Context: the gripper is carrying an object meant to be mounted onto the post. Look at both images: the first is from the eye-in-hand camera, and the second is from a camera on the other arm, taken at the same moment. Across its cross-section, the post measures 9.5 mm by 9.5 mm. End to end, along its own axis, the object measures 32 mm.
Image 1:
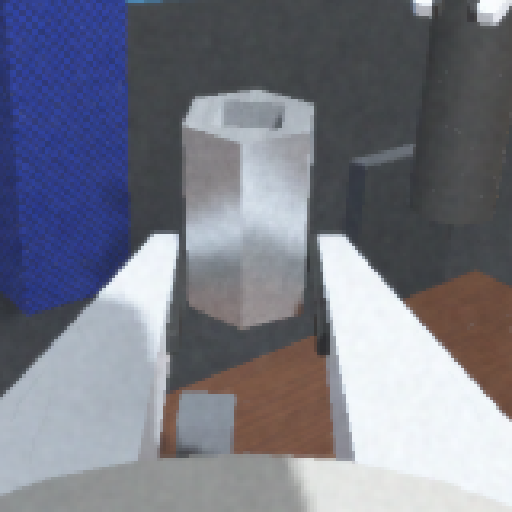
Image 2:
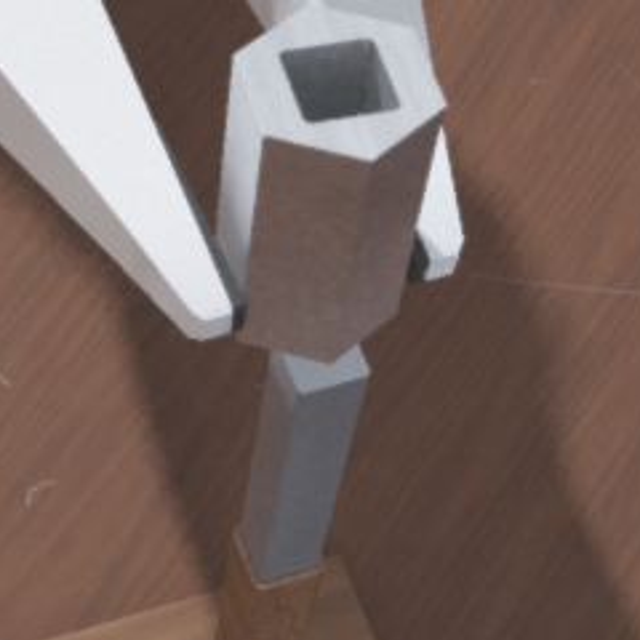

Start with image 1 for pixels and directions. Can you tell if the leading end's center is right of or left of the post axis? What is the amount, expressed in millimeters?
6.3 mm right
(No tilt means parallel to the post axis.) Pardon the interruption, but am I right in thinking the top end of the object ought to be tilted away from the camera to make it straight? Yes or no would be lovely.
Yes
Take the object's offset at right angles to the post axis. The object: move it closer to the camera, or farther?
Closer
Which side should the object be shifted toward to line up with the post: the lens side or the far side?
the lens side
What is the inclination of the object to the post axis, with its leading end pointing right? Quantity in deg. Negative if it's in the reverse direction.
+2
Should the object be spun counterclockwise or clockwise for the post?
Counterclockwise
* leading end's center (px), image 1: [248, 292]
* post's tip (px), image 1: [206, 409]
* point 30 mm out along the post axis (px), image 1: [210, 252]
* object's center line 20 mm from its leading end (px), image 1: [249, 184]
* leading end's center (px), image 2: [303, 292]
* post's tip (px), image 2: [321, 353]
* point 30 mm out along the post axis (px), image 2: [354, 203]
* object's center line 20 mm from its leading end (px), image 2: [325, 165]
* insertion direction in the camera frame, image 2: [-0.03, 0.40, 0.92]
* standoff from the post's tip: 21.1 mm
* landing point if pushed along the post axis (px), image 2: [284, 390]
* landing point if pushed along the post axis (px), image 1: [243, 398]
